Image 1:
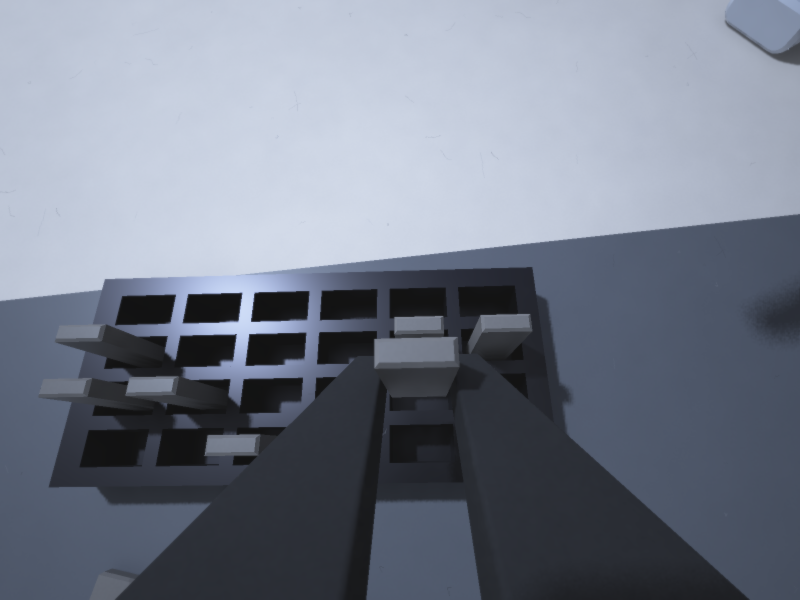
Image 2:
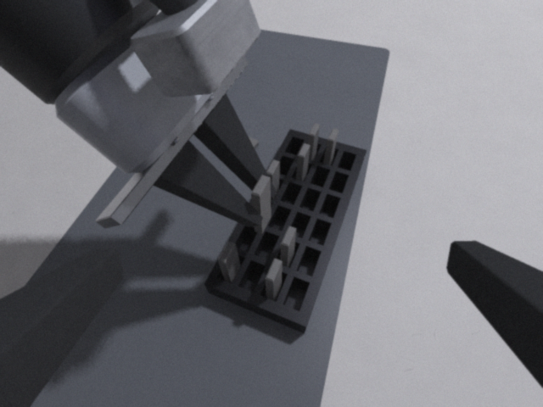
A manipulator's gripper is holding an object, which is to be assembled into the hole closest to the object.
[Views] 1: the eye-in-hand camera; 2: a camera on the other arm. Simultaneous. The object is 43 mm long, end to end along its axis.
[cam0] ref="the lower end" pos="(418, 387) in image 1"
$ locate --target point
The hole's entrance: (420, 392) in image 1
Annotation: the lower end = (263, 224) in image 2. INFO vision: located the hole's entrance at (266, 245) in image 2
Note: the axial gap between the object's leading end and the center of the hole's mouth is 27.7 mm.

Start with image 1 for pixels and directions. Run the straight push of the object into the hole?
Yes. It's lined up and straight, so push it straight in.

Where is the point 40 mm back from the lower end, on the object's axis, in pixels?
(416, 355)

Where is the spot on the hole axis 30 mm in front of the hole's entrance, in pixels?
(420, 378)

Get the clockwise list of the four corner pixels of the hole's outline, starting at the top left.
(389, 375), (450, 374), (452, 409), (389, 410)

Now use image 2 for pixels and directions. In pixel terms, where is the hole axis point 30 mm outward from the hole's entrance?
(265, 224)

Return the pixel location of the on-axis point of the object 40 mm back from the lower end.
(260, 188)

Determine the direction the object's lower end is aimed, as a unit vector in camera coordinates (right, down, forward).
[0.01, 0.57, 0.82]

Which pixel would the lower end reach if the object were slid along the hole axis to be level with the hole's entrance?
(264, 243)

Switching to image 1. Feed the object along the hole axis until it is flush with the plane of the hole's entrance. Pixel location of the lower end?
(418, 399)
